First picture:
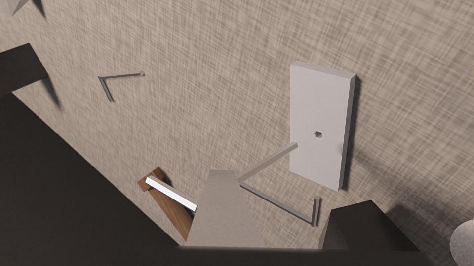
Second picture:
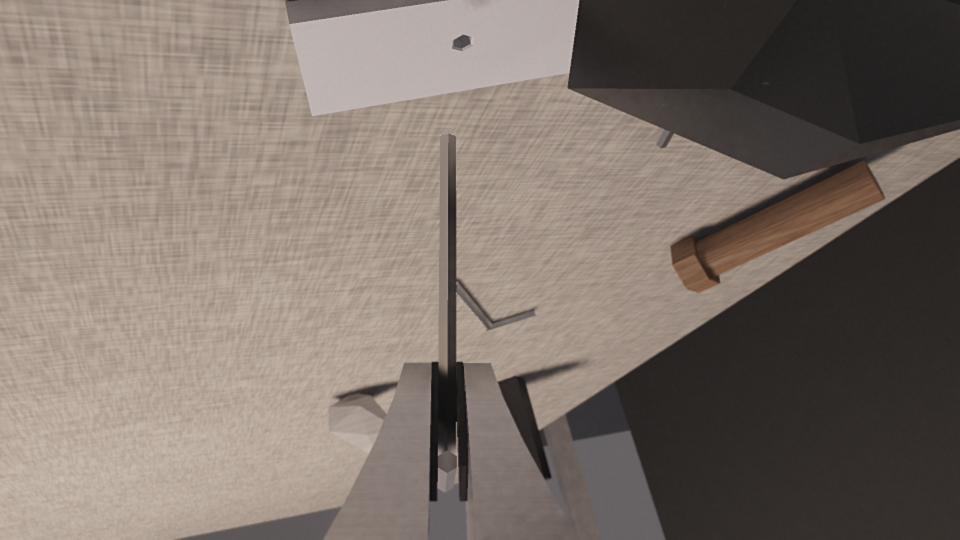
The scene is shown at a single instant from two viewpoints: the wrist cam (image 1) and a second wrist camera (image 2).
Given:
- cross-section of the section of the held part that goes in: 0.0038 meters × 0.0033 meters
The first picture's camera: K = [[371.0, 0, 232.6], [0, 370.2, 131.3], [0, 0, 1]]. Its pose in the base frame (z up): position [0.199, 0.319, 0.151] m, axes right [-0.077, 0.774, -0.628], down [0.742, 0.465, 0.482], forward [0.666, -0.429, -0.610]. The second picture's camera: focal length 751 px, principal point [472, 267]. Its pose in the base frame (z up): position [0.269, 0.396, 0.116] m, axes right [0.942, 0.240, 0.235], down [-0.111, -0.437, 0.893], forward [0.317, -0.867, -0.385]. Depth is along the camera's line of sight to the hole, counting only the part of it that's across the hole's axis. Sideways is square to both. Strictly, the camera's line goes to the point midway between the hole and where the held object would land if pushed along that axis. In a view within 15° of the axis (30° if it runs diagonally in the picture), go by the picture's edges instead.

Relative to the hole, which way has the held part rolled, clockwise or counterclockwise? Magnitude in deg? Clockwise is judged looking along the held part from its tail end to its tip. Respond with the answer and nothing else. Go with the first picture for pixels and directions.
0 degrees
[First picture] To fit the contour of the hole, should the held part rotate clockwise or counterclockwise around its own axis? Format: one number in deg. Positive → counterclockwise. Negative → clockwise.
0
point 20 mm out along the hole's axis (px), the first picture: [298, 155]
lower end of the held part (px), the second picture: [448, 137]
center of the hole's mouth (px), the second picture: [462, 42]
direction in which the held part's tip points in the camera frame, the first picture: [0.63, -0.29, 0.72]
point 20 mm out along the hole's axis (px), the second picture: [484, 116]
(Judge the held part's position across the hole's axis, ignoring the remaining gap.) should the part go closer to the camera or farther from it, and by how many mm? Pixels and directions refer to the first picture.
farther from the camera, 7.5 mm
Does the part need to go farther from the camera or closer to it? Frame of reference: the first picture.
Farther from the camera, by 7.5 mm.
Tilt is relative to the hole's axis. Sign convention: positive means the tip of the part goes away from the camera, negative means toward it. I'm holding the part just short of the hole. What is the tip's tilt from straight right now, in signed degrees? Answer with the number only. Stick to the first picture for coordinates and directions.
11
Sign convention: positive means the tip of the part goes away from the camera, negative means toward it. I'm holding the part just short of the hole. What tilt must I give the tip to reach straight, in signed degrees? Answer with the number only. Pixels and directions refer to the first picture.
-11
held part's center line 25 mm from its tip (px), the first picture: [264, 163]
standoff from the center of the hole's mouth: 23.9 mm
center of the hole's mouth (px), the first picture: [318, 135]
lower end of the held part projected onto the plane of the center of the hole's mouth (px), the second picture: [424, 48]
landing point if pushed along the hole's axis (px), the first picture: [319, 121]
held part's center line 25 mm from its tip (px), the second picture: [447, 245]
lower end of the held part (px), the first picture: [294, 145]
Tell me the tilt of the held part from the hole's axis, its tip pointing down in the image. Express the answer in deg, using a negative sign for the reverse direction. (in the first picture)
7
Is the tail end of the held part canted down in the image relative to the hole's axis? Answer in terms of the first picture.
no
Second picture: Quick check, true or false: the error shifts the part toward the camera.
True
